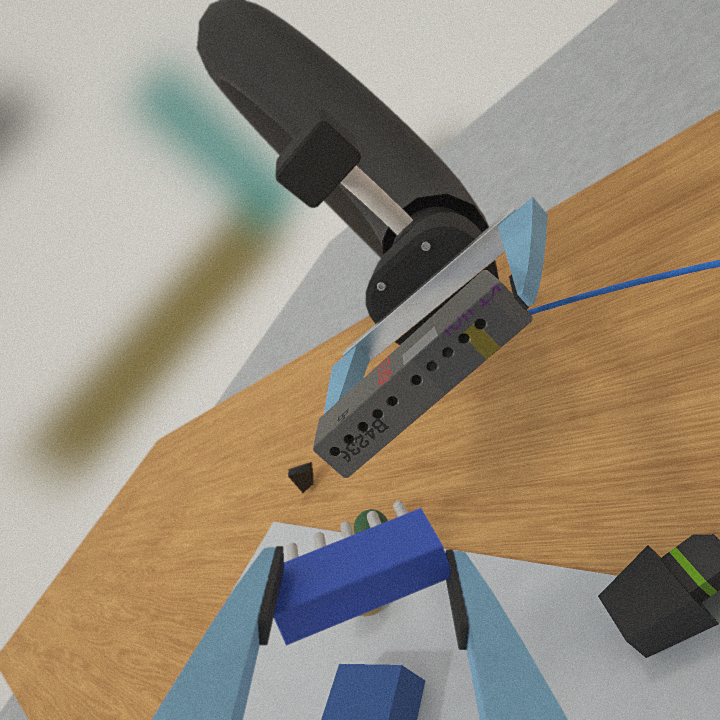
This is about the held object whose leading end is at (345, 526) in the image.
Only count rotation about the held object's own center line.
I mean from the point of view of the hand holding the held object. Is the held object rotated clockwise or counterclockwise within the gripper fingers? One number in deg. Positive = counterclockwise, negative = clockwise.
19.3

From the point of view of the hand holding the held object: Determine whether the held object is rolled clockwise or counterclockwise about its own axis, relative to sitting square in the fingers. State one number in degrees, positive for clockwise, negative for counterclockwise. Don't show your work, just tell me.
-19.3
